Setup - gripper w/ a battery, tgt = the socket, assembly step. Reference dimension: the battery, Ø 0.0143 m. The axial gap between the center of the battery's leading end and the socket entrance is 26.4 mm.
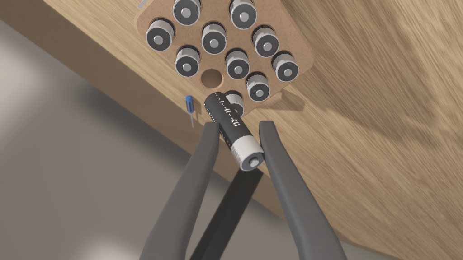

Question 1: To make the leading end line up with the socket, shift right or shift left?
Left
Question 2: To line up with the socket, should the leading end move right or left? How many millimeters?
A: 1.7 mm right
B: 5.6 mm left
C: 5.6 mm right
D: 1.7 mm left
D
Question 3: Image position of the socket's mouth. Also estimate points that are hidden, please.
(211,79)
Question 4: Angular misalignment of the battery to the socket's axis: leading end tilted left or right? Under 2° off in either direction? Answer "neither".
Left
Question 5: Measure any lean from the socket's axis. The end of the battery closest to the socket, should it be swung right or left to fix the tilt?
It should be swung right.
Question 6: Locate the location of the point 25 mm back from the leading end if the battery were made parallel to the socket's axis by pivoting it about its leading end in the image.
(215,125)
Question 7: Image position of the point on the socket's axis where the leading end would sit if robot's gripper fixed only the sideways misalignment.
(212,99)
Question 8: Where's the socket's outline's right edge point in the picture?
(222,79)
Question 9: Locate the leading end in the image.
(214,101)
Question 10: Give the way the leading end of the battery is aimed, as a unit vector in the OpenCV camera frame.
[-0.42, -0.66, 0.62]
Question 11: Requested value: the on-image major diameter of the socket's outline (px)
22
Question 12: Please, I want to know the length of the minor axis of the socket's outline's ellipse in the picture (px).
19
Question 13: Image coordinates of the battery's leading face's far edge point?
(214,110)
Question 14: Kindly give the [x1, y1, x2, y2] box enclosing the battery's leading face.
[203, 91, 225, 110]
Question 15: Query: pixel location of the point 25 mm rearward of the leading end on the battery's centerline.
(232,128)
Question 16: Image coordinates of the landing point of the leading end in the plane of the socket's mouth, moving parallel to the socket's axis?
(214,80)
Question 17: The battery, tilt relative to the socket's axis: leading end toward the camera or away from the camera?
Toward
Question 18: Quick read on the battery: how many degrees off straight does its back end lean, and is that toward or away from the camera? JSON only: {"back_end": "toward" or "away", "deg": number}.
{"back_end": "away", "deg": 8}
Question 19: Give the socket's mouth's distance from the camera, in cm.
18.9 cm
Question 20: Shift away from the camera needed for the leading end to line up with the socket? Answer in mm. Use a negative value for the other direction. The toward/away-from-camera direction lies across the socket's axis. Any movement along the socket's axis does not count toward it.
-1.0
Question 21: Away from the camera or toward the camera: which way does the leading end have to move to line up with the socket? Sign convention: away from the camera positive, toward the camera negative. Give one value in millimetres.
-1.0
